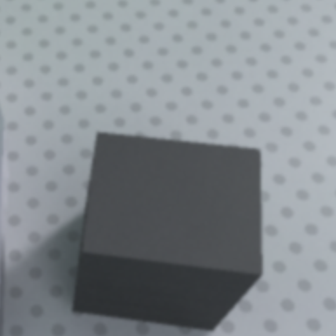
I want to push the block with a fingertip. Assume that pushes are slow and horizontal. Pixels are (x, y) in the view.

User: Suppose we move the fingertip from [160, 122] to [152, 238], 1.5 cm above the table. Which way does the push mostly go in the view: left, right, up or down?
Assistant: down

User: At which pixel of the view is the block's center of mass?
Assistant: [158, 237]

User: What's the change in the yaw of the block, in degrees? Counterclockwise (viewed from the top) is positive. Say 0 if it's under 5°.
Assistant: 0
